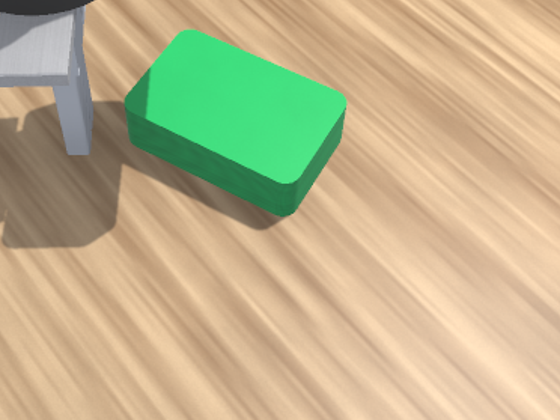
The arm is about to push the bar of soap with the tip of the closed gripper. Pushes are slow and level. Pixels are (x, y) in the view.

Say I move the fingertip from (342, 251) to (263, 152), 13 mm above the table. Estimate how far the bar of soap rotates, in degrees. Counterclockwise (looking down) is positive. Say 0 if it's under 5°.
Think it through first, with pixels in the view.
In the view, it goes mostly up.
The center of mass is at (234, 119).
The push's line passes through the center of mass.
Pushing up, through the center of mass, slides it with almost no turn.
Answer: 0
